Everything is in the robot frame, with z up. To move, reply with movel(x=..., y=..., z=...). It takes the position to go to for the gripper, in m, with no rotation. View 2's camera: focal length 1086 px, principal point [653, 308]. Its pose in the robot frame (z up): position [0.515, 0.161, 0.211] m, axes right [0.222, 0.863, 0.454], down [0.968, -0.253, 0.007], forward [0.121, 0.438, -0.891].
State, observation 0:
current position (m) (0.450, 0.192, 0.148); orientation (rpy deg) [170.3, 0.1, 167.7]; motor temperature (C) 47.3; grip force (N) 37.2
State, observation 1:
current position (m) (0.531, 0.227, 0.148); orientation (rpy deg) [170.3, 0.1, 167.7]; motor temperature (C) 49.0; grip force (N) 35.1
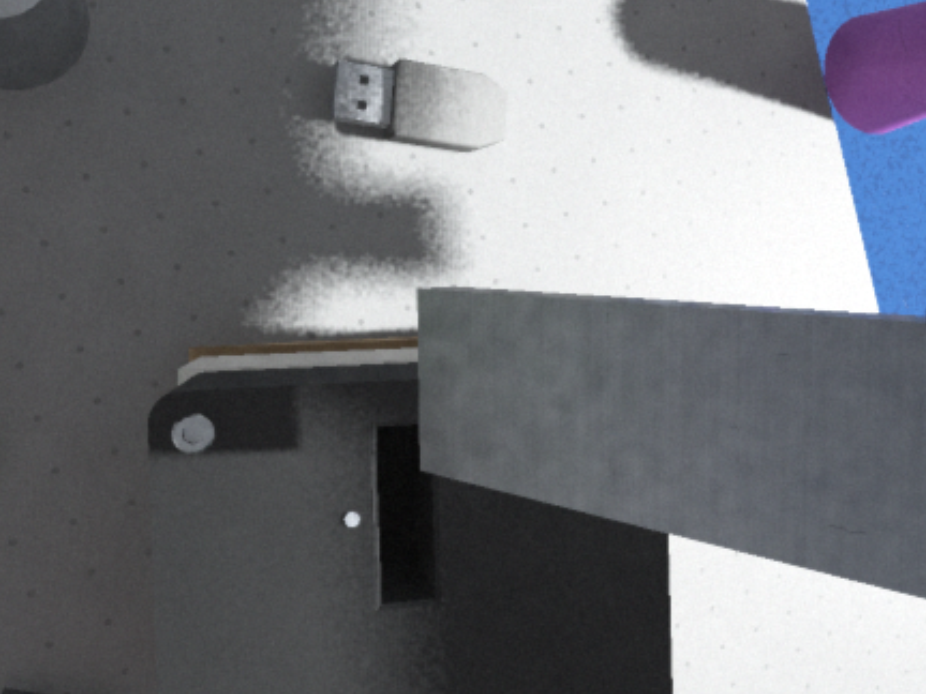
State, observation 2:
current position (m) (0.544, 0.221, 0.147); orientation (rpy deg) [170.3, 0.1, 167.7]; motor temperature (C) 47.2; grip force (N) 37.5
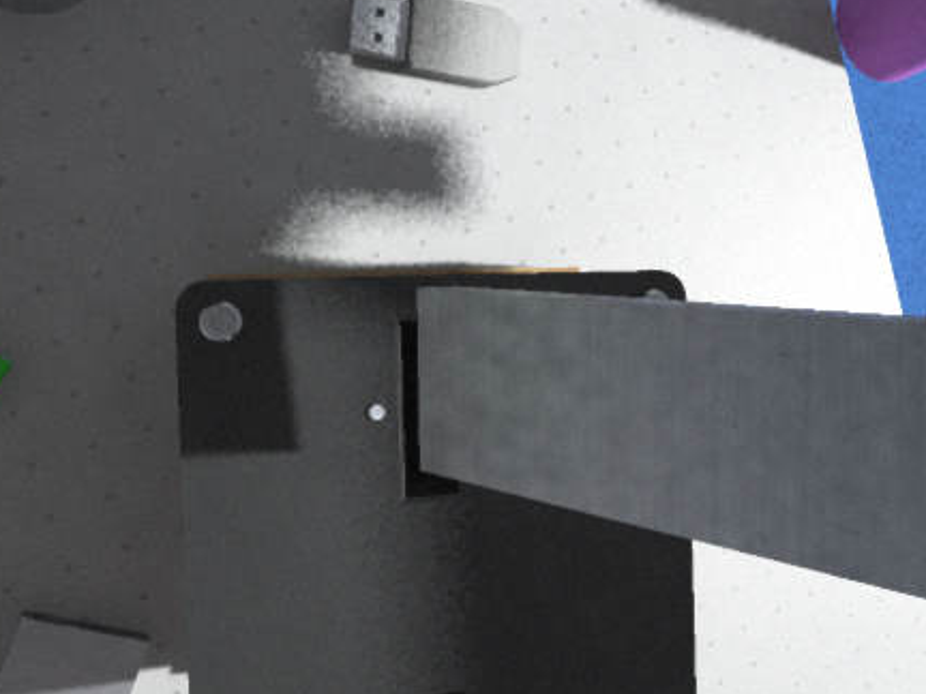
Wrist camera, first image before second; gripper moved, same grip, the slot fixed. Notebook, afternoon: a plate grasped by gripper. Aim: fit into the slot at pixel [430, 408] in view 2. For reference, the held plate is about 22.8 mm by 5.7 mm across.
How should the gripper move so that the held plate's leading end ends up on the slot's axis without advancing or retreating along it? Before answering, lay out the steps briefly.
Now at (0.544, 0.221, 0.147)
Move by (0.005, -0.001, 0.000)
x: 0.544 + 0.005 = 0.549
y: 0.221 - 0.001 = 0.220
z: 0.147 + 0.000 = 0.147
Answer: movel(x=0.549, y=0.220, z=0.147)

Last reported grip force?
37.5 N

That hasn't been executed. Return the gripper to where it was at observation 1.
movel(x=0.531, y=0.227, z=0.148)
